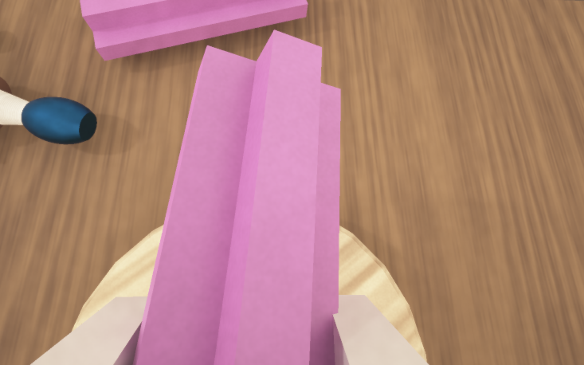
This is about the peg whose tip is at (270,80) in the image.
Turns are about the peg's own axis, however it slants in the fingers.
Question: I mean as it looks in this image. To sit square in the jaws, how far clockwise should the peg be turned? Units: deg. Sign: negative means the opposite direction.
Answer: -20

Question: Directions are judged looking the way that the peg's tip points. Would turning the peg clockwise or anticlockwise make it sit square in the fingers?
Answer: Anticlockwise
